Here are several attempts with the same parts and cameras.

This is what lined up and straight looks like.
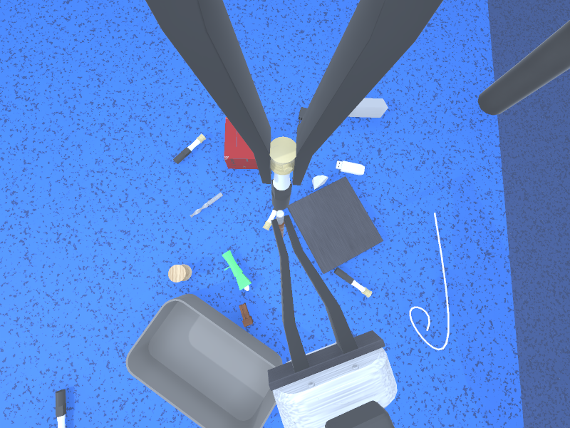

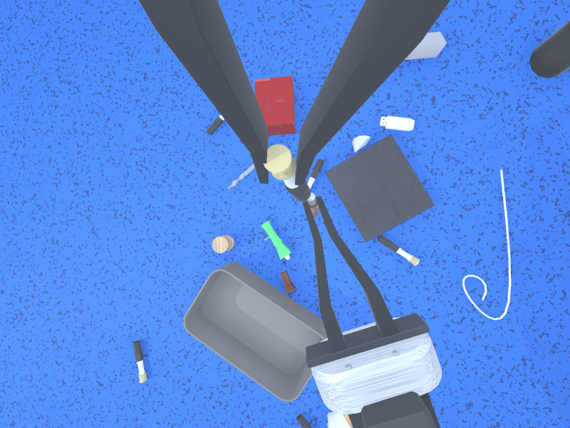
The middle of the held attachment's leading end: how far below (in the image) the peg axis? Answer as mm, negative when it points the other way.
-0.4
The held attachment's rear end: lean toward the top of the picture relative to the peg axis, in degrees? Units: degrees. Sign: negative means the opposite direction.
1
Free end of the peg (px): (310, 196)
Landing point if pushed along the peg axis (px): (303, 196)
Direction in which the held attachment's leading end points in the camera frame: [0.24, 0.14, 0.96]
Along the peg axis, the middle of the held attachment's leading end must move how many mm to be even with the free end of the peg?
Can't tell exactly when looking along the axis: about 0 to 16 mm. A side view would settle it.

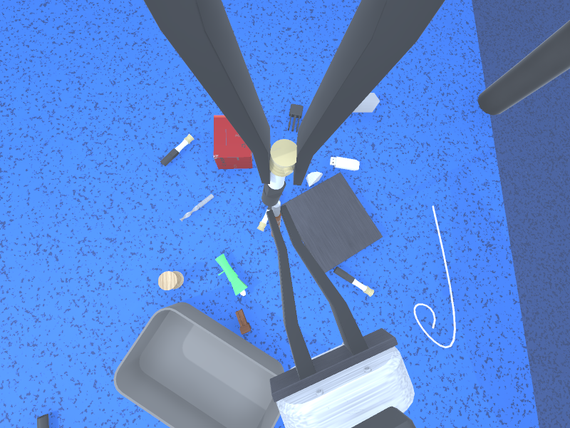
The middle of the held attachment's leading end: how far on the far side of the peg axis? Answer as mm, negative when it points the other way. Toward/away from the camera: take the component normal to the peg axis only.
0.3
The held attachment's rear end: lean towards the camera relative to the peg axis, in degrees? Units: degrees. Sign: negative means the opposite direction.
5
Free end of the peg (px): (276, 203)
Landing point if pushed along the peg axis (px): (270, 202)
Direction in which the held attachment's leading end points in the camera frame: [-0.13, 0.23, 0.97]
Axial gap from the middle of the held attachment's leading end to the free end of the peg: 8.2 mm

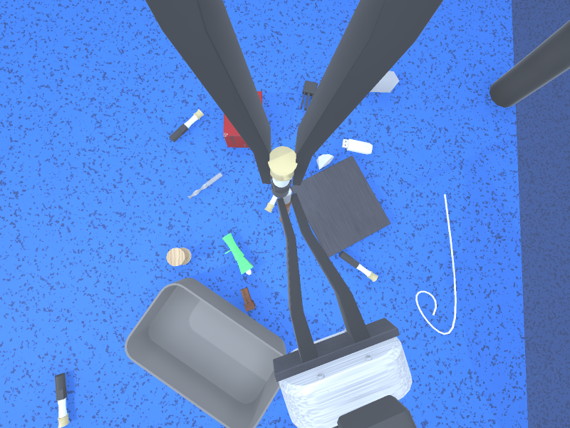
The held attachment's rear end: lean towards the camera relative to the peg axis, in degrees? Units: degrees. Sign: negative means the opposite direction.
8
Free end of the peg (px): (287, 191)
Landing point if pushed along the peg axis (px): (280, 191)
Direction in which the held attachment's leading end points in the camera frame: [-0.01, 0.09, 1.00]
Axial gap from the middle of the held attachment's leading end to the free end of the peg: 3.7 mm

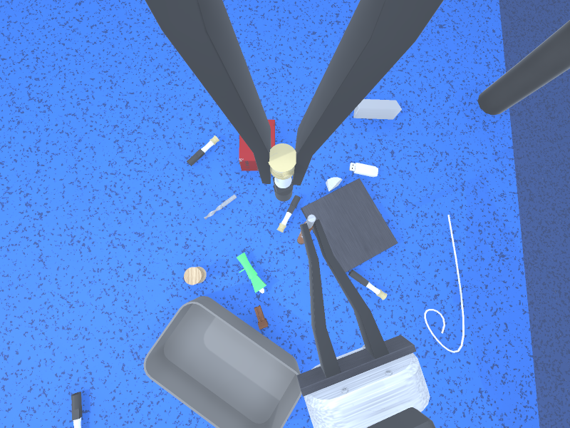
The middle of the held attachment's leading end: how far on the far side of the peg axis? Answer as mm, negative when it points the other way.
3.4
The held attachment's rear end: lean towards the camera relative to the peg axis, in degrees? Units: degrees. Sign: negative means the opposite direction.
8
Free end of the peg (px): (311, 218)
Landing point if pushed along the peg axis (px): (282, 206)
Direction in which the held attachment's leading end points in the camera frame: [0.02, 0.14, 0.99]
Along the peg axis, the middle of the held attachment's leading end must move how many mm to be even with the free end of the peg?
Can't tell exactly from this far: about 12 to 32 mm. A closer look would help.

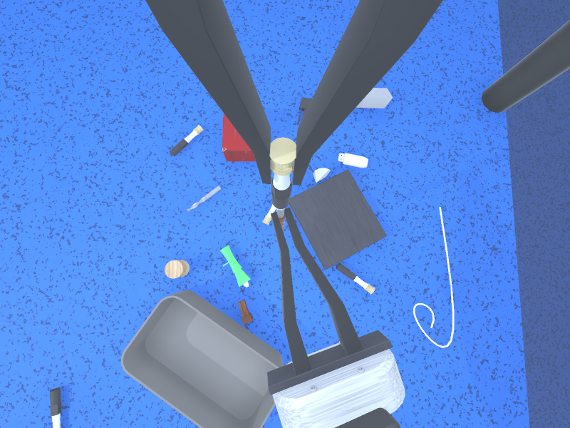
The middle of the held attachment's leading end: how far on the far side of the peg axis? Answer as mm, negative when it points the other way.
-0.2
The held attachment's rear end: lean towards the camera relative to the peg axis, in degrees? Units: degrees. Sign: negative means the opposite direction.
0
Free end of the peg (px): (280, 206)
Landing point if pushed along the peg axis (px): (280, 206)
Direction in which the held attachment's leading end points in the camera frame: [-0.01, 0.27, 0.96]
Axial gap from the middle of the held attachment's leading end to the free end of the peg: 12.2 mm

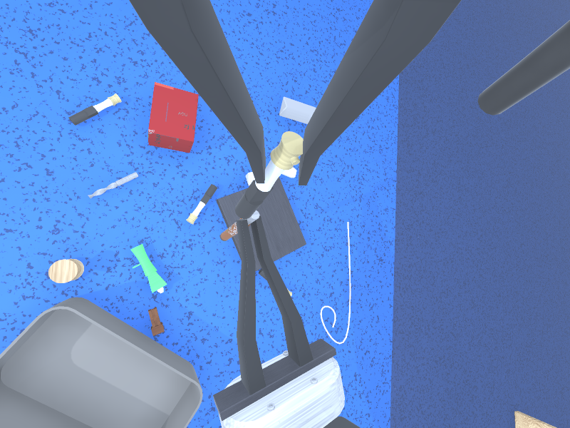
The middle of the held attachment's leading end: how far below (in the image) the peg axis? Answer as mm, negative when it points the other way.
-0.6
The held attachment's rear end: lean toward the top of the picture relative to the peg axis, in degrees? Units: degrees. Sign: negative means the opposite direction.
12
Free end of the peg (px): (255, 214)
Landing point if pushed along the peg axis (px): (242, 212)
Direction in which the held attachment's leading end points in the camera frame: [-0.43, 0.43, 0.79]
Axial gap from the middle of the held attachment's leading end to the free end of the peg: 3.3 mm

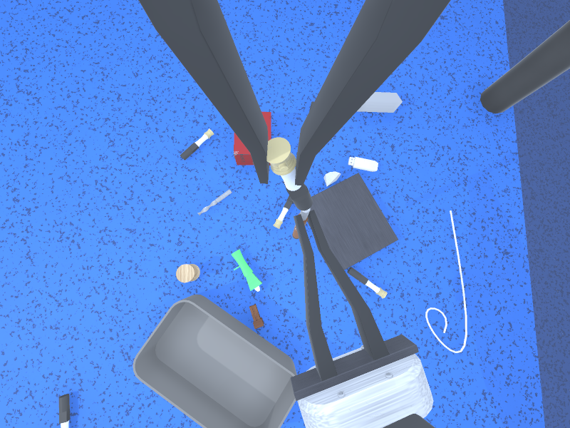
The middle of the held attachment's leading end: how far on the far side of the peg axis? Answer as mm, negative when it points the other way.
-0.9
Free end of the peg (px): (306, 208)
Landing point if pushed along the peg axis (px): (302, 208)
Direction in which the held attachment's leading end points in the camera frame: [0.26, 0.29, 0.92]
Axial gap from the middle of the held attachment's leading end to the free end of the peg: 12.9 mm
